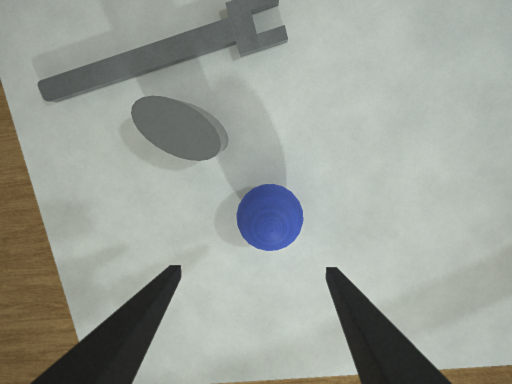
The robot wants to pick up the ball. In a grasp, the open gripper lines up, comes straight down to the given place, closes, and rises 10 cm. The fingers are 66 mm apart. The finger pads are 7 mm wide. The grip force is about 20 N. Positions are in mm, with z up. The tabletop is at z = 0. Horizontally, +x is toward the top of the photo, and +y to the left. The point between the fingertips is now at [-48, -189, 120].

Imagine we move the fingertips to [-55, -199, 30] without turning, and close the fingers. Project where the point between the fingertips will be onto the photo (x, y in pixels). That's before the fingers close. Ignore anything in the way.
[271, 219]

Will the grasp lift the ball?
Yes
